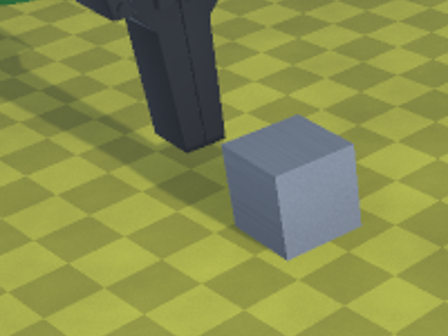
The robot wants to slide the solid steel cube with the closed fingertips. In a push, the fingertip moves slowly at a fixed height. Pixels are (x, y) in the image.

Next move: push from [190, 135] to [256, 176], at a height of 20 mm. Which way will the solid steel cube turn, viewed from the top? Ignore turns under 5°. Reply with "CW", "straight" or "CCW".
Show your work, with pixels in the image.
In the image, it goes mostly right.
The center of mass is at [292, 186]. Projected to the push's height, it's at [291, 174].
The push's line passes below the center of mass.
Pushing right, below the center of mass, turns it counterclockwise.
Answer: CCW
